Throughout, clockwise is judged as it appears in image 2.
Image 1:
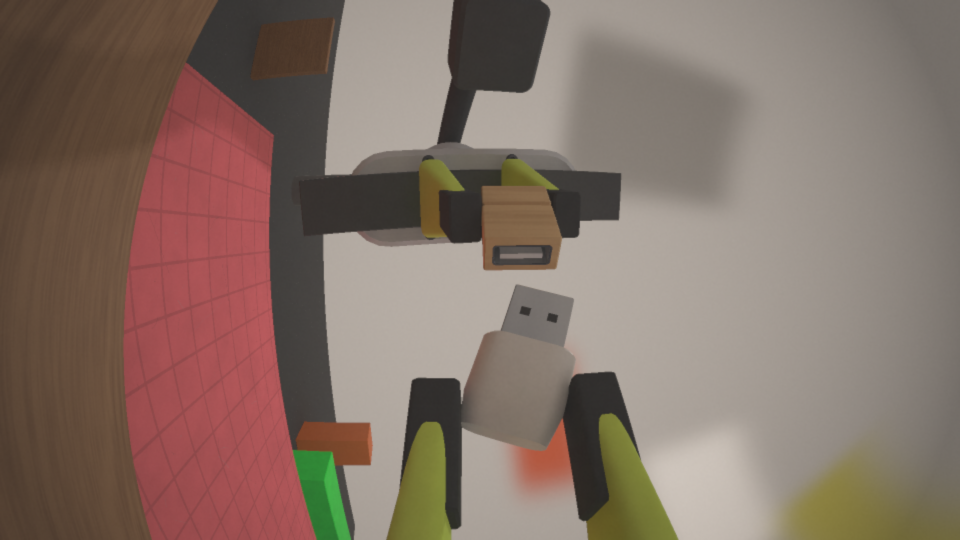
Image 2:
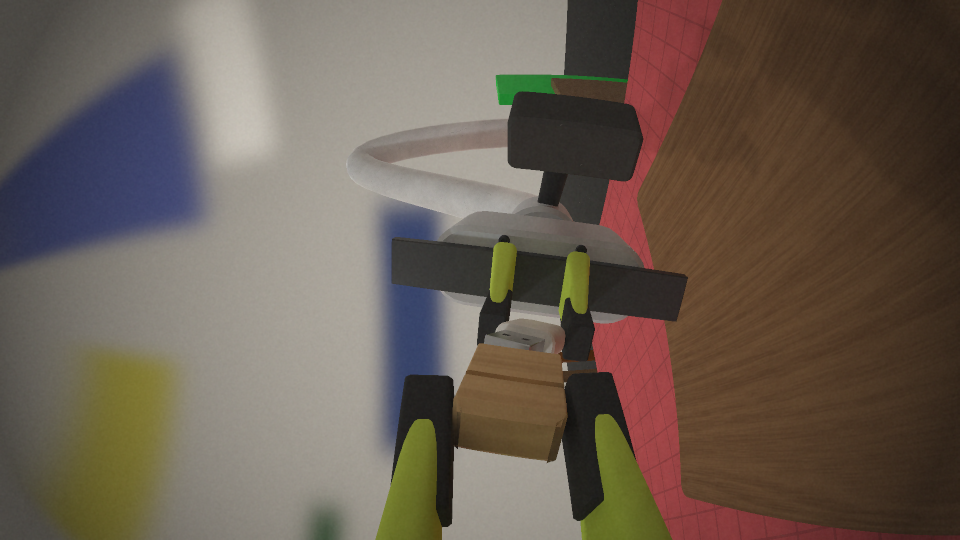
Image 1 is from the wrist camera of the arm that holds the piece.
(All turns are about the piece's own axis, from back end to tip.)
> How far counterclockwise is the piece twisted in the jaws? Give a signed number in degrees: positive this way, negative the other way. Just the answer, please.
-1.7

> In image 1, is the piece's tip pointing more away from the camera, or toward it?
away

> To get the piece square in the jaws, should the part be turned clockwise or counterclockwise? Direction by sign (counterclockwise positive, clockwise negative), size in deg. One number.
1.7
